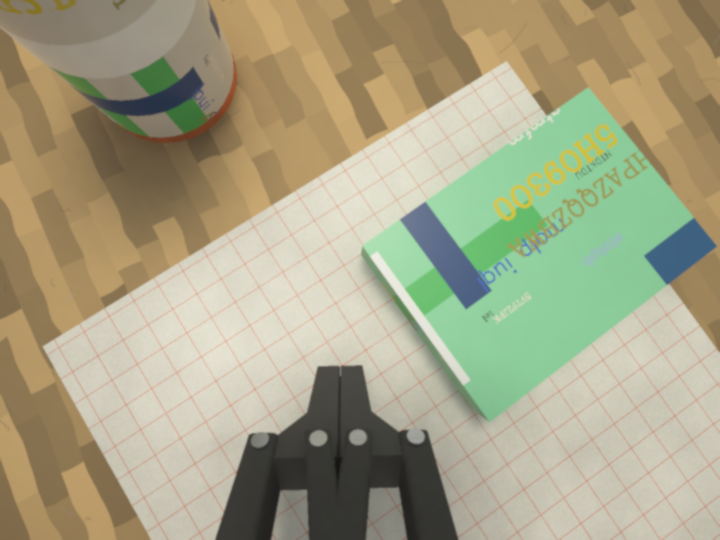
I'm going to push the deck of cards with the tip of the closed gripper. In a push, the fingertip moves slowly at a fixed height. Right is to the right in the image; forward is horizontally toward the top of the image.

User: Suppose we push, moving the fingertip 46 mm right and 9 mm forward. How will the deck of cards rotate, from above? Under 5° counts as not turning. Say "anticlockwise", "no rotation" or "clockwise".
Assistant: anticlockwise

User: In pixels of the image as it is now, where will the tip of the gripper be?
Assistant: [475, 353]

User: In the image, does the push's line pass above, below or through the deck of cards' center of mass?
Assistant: Below it
